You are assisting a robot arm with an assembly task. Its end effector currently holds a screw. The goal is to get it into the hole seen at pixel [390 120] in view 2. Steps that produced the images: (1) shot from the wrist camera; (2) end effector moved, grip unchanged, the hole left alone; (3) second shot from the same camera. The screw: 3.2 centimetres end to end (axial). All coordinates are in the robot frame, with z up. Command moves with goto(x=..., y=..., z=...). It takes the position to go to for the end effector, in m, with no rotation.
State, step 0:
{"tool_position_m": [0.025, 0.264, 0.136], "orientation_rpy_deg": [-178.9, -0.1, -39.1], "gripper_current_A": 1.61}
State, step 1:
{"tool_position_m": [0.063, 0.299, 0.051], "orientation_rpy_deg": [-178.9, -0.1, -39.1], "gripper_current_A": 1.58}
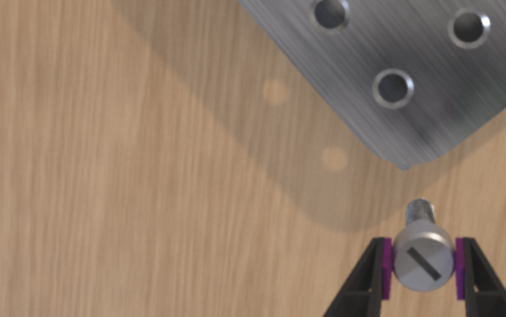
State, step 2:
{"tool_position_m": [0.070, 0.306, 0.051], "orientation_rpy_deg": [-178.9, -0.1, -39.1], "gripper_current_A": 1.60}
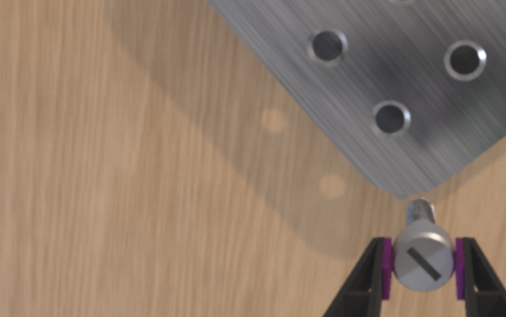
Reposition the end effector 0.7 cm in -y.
goto(x=0.070, y=0.299, z=0.051)
